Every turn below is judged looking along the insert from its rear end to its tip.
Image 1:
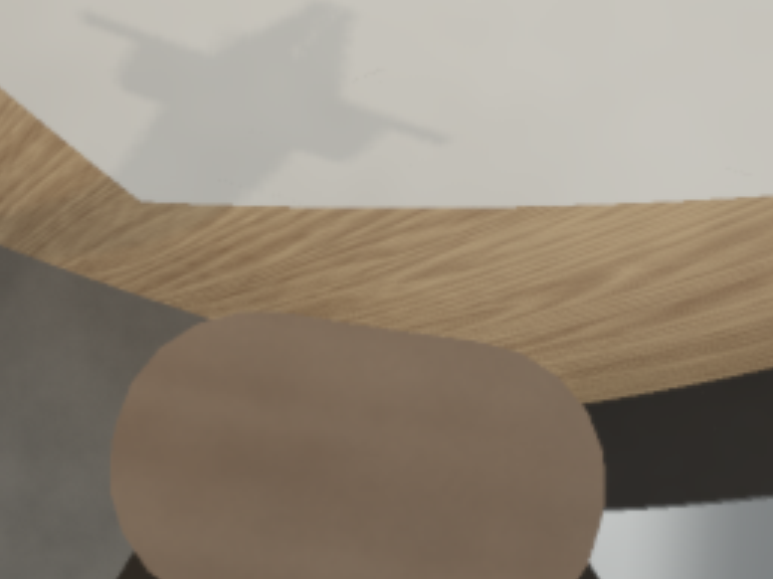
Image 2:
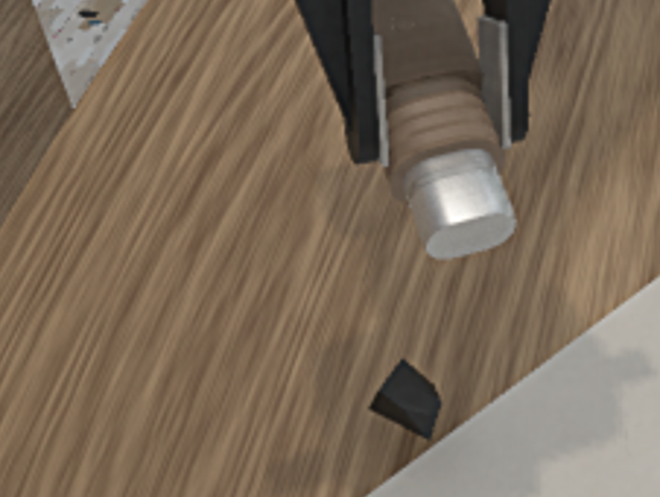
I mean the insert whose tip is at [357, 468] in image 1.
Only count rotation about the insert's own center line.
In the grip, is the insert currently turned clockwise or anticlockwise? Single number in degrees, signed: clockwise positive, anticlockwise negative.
+9
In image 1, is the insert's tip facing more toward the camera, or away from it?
Away
